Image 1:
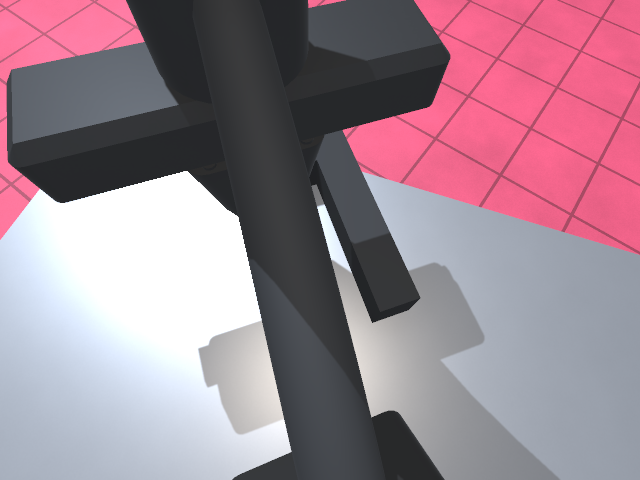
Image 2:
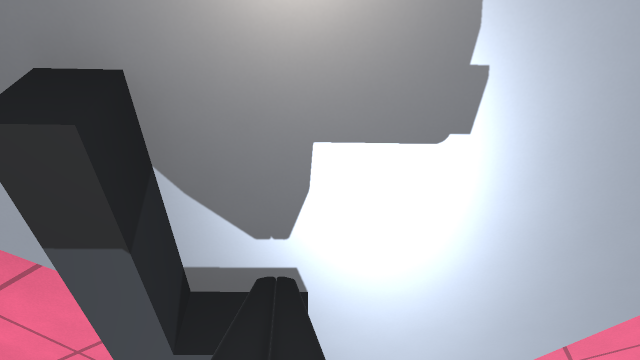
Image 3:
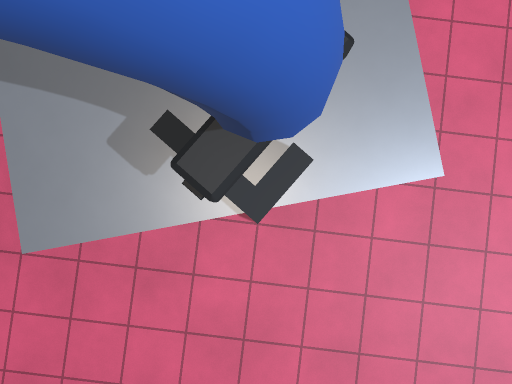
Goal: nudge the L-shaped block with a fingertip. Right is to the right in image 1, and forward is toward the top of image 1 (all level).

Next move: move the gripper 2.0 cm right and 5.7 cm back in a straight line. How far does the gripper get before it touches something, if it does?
All the way
